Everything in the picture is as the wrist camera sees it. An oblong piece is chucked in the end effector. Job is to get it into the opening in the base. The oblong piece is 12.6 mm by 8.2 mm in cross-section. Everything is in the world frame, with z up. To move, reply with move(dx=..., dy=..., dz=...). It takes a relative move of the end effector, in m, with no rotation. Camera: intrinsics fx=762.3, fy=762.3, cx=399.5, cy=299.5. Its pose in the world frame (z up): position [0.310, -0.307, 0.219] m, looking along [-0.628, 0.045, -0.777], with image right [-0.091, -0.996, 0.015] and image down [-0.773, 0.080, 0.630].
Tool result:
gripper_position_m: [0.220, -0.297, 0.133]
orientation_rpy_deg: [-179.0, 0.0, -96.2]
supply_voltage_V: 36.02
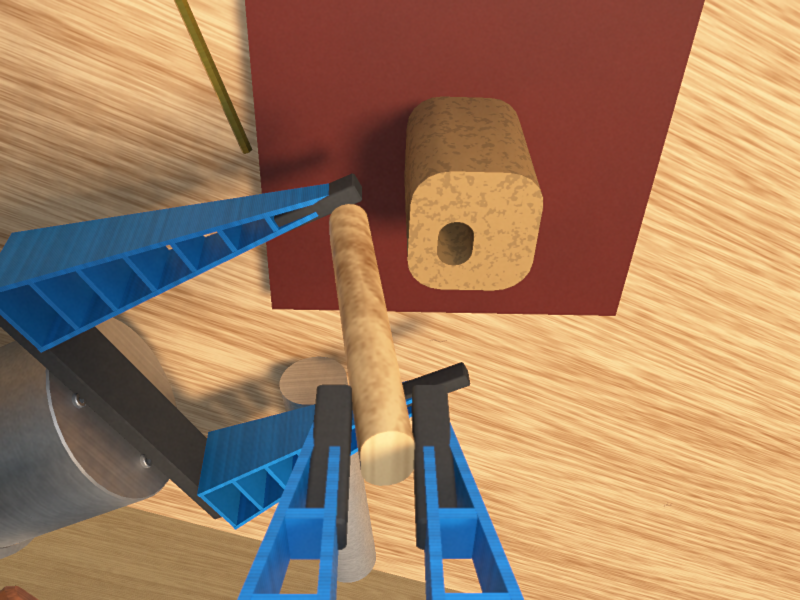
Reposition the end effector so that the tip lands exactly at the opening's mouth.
move(dx=-0.026, dy=-0.024, dz=-0.028)
